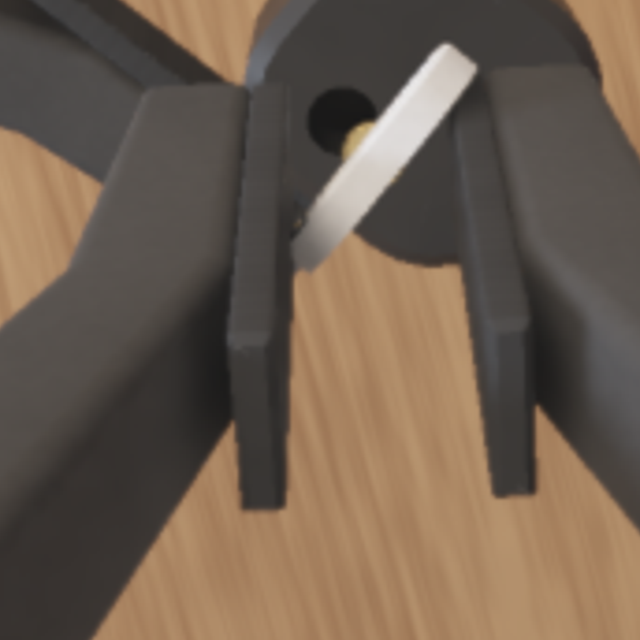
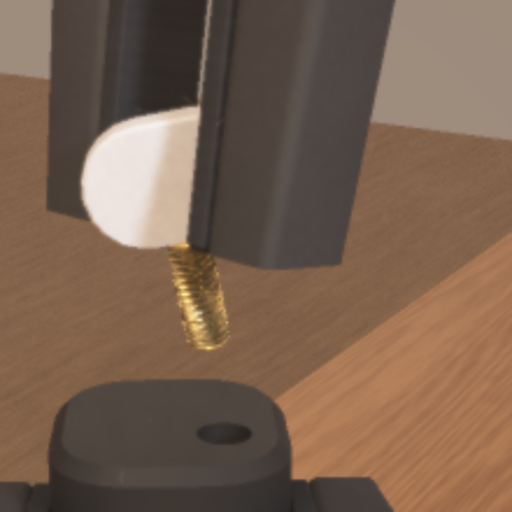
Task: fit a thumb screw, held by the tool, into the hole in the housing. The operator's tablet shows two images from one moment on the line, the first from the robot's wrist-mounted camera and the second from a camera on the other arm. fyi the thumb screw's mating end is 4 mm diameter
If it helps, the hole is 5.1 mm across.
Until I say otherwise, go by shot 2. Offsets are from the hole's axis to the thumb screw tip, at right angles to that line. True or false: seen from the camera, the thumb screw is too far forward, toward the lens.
False
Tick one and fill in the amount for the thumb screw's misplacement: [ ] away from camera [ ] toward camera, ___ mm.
Away from camera, 1.5 mm
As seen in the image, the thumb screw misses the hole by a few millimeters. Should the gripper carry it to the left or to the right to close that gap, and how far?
To the right, 1.4 mm
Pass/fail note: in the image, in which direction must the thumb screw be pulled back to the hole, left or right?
Right
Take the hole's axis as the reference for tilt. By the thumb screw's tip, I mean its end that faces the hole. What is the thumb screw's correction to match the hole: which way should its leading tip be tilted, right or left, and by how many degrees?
Left, 10 degrees
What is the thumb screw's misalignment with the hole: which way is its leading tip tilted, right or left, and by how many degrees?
Right, 10 degrees
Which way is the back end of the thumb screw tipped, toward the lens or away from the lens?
Toward the lens
